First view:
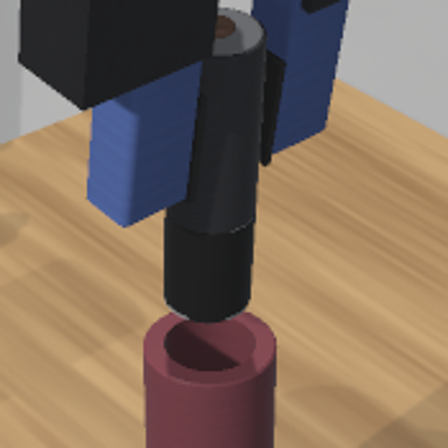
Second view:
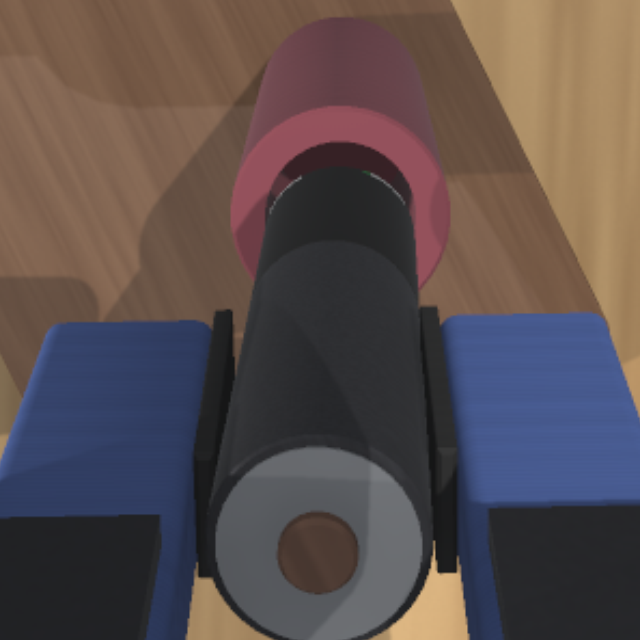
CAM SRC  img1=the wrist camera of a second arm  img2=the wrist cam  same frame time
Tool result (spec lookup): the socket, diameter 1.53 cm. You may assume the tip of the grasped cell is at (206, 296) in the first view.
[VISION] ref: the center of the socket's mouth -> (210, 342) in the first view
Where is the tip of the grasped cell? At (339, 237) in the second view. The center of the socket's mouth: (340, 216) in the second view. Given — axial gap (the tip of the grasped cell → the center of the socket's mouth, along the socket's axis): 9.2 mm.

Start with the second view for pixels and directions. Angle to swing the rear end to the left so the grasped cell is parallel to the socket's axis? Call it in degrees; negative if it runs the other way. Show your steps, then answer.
Tip at (339, 237)
50 mm back along its center line: (318, 546)
If it were straight, that would be at (337, 491)
The difference has a component of 18.3 px to the left
At about 16.16 px/mm, that's 18.3 / 16.16 = 1.1 mm
Its rear end leans asin(1.1 / 50) = 1° that way, so its tip points to the right
So: -1
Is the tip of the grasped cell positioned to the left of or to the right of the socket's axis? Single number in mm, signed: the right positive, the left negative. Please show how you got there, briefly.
Tip at (339, 237), socket at (340, 216)
Gap along the axis ≈ 9.2 mm
Pushed straight in, it lands at (340, 209)
Its miss has a component of 0.4 px to the left
Scale that way ≈ 9.88 px/mm
Offset = 0.4 / 9.88 = 0.0 mm
So: 0.0
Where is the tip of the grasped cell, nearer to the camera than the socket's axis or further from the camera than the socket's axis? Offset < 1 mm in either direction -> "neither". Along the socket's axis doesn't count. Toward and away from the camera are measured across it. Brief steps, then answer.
The second view: tip at (339, 237), socket at (340, 216)
The first view: tip at (206, 296), socket at (210, 342)
Let g be the gap along the axis, d the offset away from the second view's camera, and s the offset to the right in the second view
s ≈ 0.0 mm
In the second view it looks 2.0 mm out along the axis: 0.29 g + 0.96 d = 2.0
In the first view it looks 7.6 mm out along the axis: 0.79 g - 0.46 d + 0.41 s = 7.6
Solving: g = 9.2 mm, d = -0.7 mm
So: neither
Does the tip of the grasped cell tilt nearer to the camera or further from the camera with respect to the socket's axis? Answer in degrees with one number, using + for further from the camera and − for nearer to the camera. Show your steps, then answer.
Tip at (339, 237)
50 mm back along its center line: (318, 546)
If it were straight, that would be at (337, 491)
The difference has a component of 56.7 px further from the camera
At about 15.83 px/mm, that's 56.7 / 15.83 = 3.6 mm
Its rear end leans asin(3.6 / 50) = 4° that way, so its tip points nearer to the camera
So: -4
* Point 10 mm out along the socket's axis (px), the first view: (210, 294)
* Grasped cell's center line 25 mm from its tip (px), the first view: (211, 171)
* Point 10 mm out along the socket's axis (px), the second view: (340, 248)
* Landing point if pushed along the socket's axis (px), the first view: (206, 340)
